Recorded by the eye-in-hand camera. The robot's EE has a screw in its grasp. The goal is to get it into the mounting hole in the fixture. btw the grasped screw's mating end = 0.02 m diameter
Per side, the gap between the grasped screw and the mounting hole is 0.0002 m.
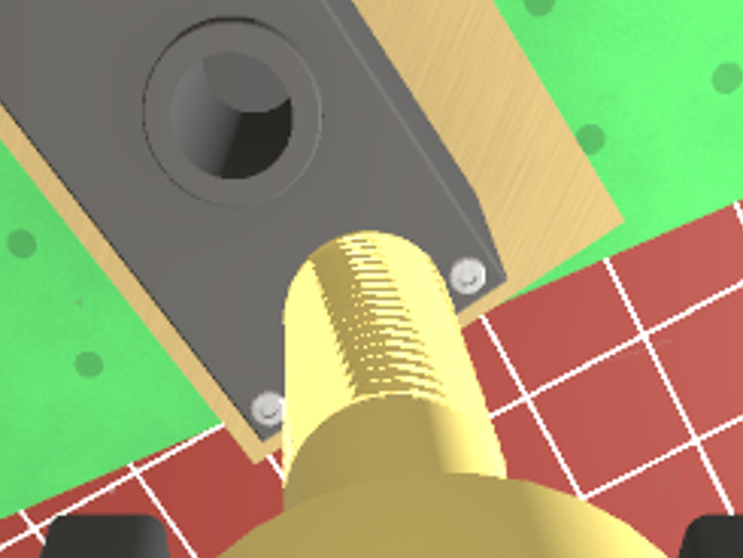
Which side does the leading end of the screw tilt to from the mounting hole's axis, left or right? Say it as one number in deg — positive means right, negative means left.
-2
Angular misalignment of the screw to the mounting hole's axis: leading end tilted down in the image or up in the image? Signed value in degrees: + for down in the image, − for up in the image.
0
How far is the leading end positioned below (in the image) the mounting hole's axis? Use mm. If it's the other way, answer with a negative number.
8.2
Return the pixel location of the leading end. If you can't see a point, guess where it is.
(367, 310)
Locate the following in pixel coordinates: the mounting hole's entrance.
(231, 117)
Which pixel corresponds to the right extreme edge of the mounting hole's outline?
(293, 117)
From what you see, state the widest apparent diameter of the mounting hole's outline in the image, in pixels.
128
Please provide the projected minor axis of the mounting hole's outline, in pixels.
121
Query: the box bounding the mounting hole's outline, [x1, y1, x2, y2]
[170, 52, 293, 179]
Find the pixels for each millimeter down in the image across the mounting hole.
6.2
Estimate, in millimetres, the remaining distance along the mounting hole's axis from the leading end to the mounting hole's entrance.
Unclear when looking along the axis: about 62 to 89 mm. A side view would settle it.
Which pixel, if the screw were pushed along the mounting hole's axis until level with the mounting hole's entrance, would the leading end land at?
(359, 167)
